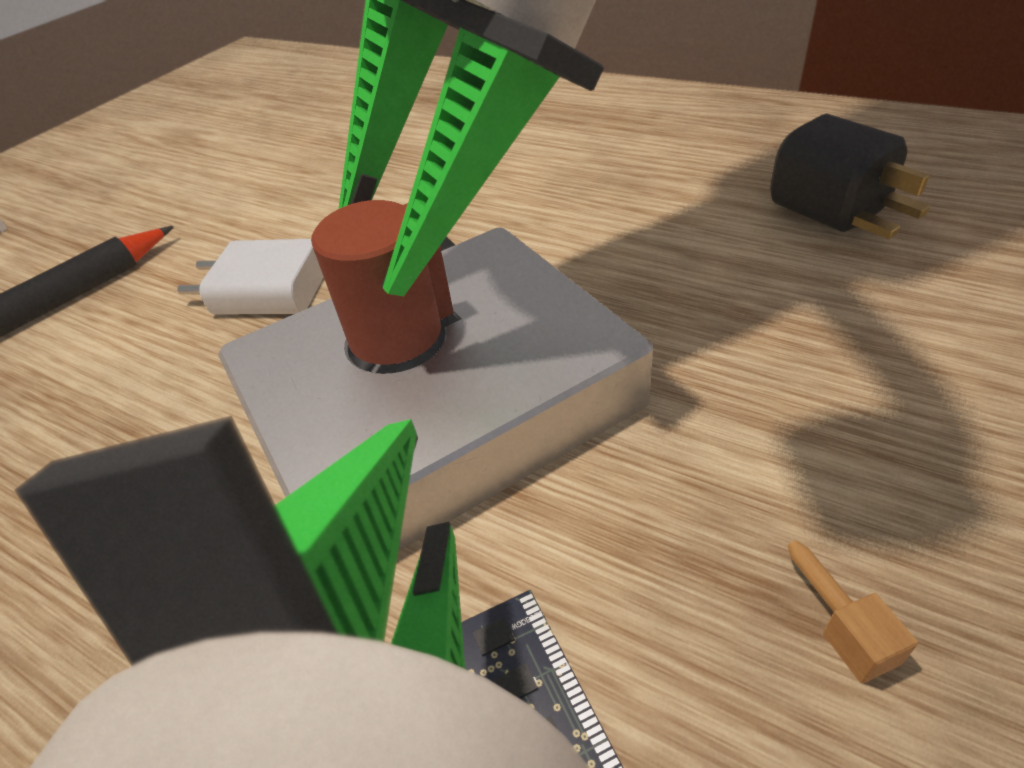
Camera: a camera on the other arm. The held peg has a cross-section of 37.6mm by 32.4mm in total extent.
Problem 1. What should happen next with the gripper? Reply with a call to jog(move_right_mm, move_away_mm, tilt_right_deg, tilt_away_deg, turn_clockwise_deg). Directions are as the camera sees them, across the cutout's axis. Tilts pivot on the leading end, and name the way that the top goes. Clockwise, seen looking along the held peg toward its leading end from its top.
jog(-0.1, 0.0, 0, 0, 0)
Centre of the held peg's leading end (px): [395, 334]
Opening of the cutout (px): [395, 337]
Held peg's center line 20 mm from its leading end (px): [381, 288]
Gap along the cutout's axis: 1.3 mm
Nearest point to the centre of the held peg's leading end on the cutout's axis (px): [395, 334]
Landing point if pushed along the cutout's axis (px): [396, 337]
